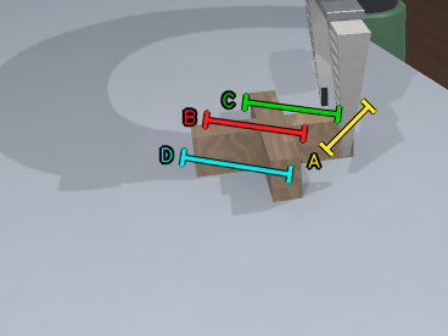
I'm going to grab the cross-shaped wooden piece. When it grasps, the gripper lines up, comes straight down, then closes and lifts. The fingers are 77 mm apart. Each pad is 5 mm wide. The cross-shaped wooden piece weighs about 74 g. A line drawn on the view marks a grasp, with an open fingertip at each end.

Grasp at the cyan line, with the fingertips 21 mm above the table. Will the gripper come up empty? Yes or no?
Yes
